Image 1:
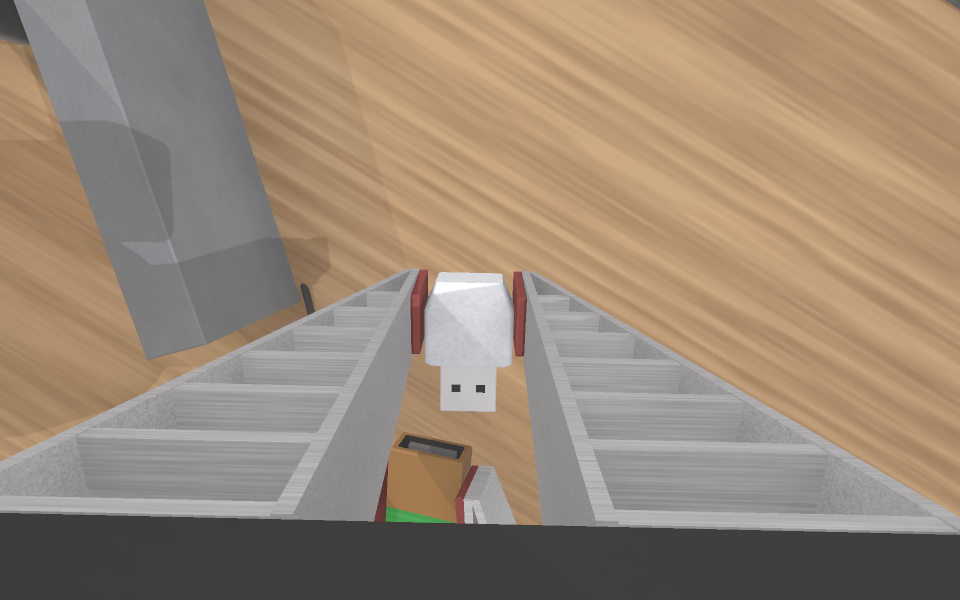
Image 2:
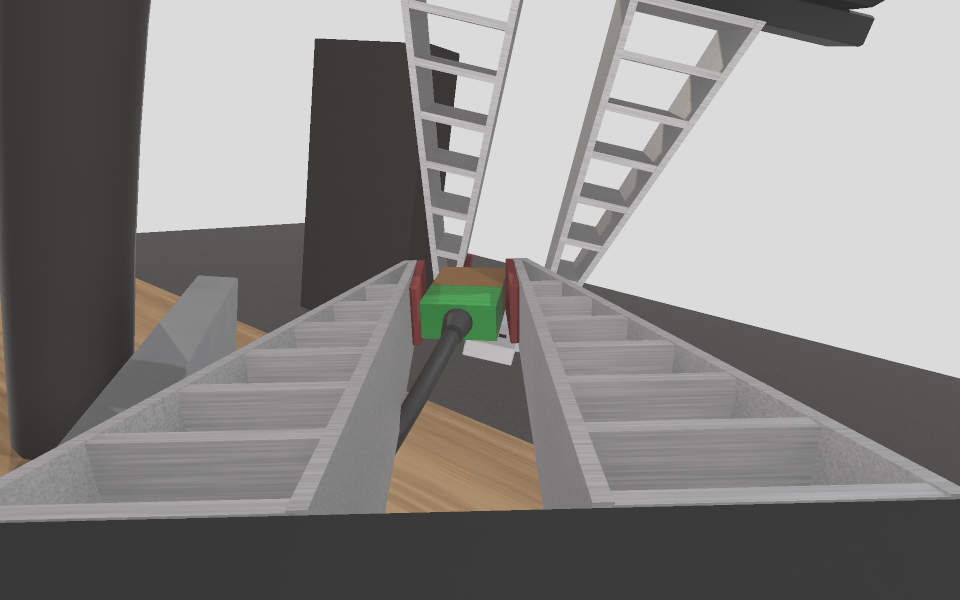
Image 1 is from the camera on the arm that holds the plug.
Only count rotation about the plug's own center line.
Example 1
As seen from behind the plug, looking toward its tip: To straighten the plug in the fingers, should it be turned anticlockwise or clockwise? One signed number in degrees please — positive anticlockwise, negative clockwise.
0
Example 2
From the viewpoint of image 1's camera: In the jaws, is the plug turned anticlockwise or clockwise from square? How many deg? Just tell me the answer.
0°
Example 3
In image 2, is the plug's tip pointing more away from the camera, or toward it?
toward
